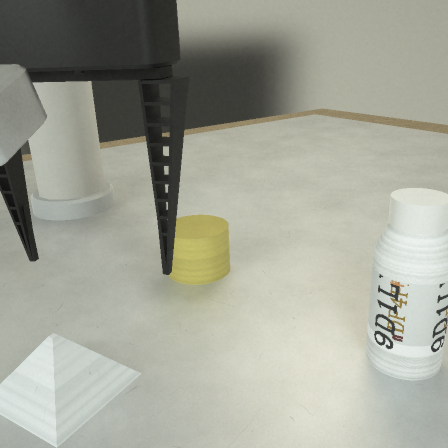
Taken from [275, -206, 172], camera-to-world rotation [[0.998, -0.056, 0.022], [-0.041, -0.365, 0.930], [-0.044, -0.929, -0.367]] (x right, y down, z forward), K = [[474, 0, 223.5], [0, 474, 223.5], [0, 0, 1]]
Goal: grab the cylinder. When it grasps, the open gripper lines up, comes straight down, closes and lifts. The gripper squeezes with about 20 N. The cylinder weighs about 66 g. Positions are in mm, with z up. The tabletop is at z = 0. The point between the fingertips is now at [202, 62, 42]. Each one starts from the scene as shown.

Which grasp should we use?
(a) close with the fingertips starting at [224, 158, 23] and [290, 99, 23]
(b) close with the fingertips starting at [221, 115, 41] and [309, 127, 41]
(a)
